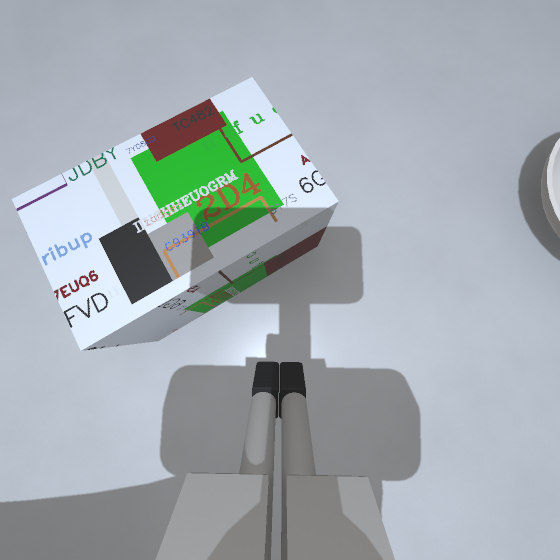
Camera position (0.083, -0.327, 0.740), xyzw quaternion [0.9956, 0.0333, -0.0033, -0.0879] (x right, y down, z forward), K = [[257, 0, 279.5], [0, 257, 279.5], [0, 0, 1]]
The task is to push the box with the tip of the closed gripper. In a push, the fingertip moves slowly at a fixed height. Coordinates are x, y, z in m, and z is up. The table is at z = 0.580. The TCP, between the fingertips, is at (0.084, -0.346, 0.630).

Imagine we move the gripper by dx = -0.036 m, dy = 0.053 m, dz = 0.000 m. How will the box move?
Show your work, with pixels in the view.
The push goes from (279, 375) to (205, 244).
In the view, it goes mostly up.
The center of mass is at (198, 228). Projected to the push's height, it's at (185, 212).
The push's line passes through the center of mass.
Pushing up, through the center of mass, slides it with almost no turn.
Answer: It slides along with almost no turn.

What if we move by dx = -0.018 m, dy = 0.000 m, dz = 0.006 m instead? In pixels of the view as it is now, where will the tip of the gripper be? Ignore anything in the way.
(232, 374)

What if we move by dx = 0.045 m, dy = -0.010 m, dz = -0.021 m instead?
(372, 396)

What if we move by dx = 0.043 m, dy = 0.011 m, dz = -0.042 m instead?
(354, 347)

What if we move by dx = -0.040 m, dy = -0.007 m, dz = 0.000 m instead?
(177, 386)

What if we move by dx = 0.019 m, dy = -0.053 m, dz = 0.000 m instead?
(321, 529)

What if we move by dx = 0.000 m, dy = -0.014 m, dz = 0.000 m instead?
(276, 412)
